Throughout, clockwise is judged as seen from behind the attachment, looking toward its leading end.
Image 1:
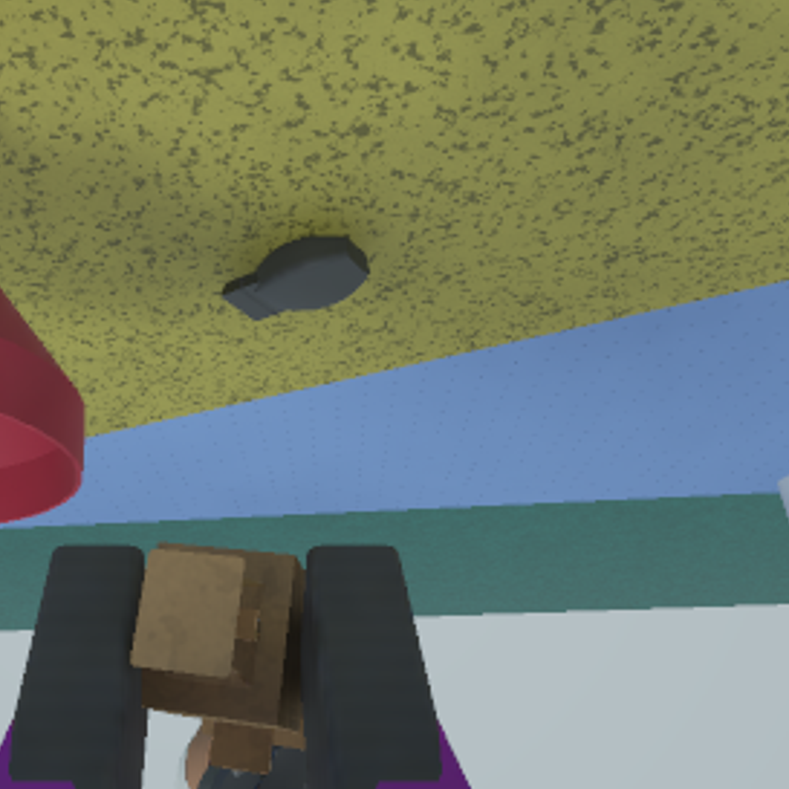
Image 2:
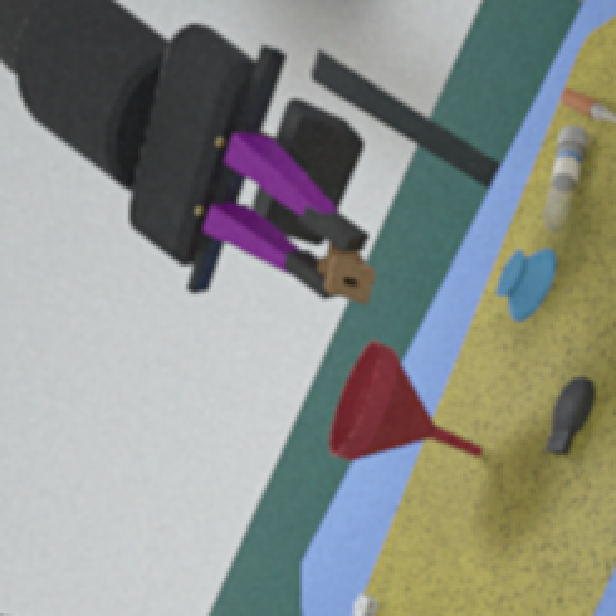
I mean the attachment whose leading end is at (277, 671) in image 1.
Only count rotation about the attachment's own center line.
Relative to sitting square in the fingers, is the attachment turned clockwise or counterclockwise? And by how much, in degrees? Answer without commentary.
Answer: Clockwise, 8°
